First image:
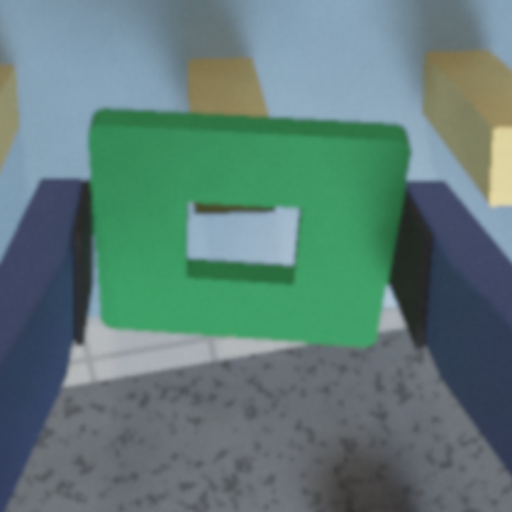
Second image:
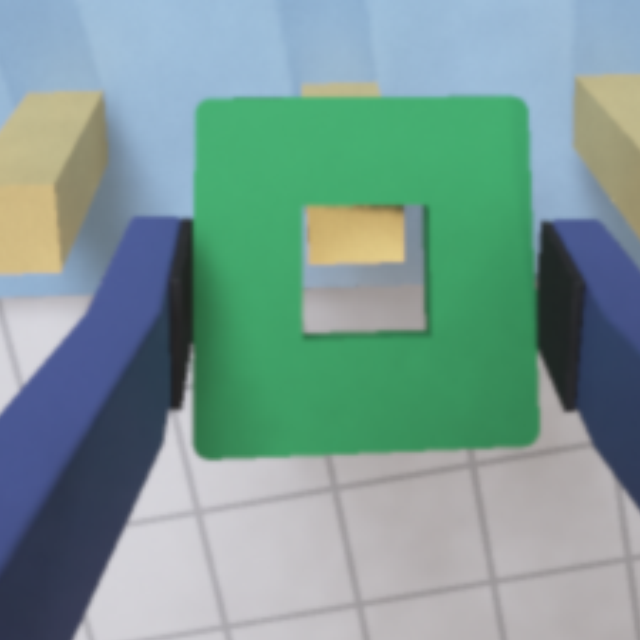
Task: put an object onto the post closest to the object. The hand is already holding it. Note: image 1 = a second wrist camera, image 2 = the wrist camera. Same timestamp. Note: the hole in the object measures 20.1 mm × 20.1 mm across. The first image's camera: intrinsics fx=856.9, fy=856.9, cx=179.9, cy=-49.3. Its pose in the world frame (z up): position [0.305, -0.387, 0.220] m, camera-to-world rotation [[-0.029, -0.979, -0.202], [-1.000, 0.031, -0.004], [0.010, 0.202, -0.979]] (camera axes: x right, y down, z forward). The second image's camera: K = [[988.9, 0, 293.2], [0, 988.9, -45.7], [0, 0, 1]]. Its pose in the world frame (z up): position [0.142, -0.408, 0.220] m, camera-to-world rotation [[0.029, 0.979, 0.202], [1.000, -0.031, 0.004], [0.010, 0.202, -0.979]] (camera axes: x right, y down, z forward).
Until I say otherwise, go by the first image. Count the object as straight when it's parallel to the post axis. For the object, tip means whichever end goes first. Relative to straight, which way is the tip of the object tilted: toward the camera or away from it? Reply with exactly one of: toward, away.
toward

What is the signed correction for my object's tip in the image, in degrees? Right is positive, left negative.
-8°

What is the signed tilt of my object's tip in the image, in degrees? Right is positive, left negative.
8°

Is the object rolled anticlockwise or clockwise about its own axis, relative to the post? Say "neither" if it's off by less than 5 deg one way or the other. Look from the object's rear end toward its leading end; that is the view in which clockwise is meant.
neither

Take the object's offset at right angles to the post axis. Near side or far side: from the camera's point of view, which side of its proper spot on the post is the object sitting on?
Far side
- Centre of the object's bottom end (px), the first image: [242, 224]
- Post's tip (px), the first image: [234, 175]
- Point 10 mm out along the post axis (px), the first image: [237, 199]
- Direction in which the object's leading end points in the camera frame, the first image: [0.08, -0.51, 0.86]
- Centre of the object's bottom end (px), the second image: [361, 265]
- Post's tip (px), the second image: [355, 219]
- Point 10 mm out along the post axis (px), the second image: [359, 246]
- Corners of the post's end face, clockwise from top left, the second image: [306, 176], [403, 173], [403, 261], [309, 264]
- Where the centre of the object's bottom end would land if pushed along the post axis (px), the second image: [354, 214]
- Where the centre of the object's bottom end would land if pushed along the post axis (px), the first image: [235, 179]

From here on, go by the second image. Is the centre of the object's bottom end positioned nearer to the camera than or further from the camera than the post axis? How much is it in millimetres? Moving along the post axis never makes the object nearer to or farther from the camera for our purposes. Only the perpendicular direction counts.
1 mm nearer

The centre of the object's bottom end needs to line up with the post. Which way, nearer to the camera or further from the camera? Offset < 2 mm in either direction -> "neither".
neither
